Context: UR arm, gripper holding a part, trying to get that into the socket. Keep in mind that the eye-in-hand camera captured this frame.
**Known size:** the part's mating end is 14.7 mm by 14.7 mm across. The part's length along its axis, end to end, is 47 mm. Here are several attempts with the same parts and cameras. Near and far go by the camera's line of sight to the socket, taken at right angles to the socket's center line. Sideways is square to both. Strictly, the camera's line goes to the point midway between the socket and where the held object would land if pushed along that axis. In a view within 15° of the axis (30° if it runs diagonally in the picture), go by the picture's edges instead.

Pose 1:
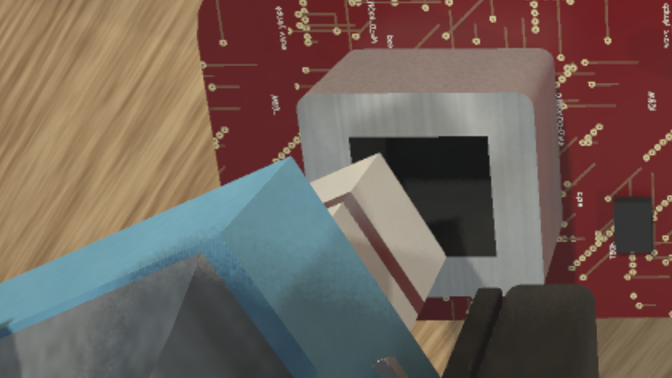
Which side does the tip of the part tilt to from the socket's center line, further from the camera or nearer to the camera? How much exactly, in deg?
2 deg nearer
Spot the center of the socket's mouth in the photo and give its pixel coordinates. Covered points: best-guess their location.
[424, 198]
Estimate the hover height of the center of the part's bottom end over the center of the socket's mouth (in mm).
9

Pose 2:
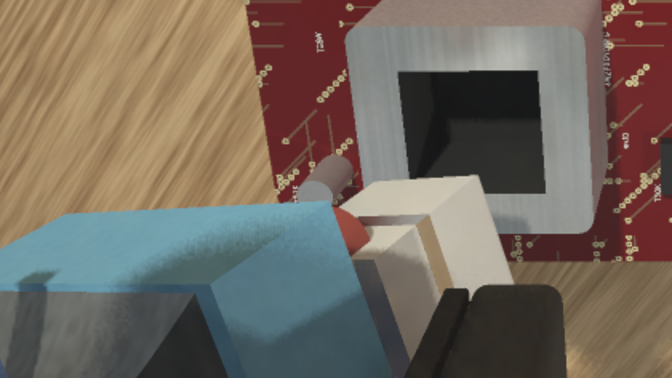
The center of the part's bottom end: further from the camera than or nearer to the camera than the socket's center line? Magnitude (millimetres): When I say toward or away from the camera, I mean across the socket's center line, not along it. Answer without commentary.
6 mm further
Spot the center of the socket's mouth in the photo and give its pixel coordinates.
[473, 133]
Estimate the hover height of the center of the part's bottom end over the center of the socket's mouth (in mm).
11

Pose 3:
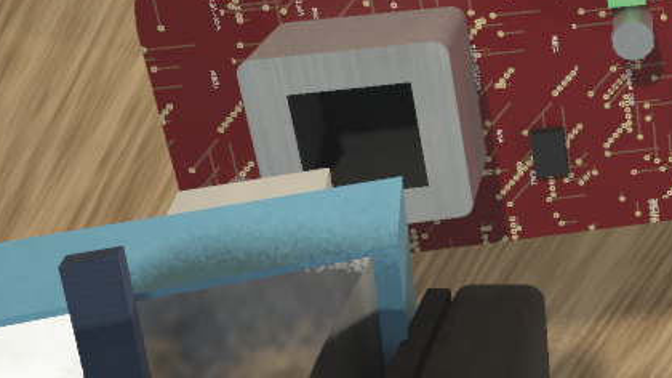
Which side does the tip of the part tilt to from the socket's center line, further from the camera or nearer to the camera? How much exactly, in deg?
7 deg further
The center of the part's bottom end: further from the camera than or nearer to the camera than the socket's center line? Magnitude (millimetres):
2 mm nearer
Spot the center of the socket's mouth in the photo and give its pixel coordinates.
[359, 141]
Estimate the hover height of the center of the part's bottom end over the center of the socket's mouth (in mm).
26

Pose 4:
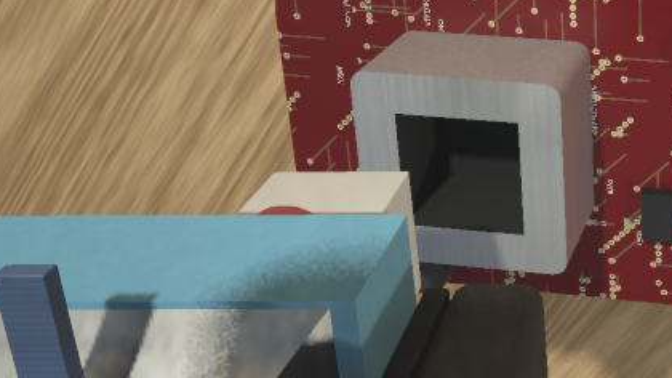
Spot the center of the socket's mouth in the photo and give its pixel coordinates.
[460, 175]
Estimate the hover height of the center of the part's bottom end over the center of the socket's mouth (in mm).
17

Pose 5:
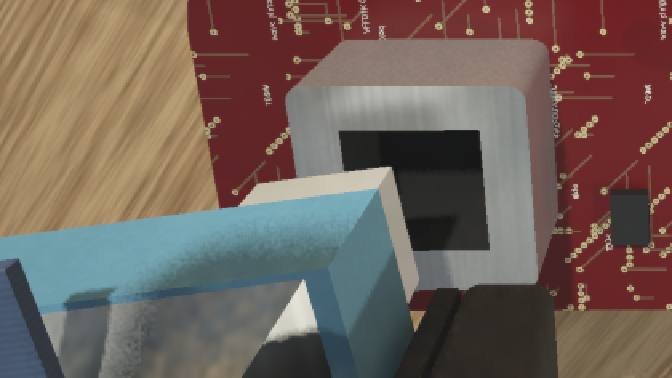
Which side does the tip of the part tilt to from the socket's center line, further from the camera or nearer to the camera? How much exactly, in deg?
2 deg further
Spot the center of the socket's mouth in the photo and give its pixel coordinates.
[415, 191]
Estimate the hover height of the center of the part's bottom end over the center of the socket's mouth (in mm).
8
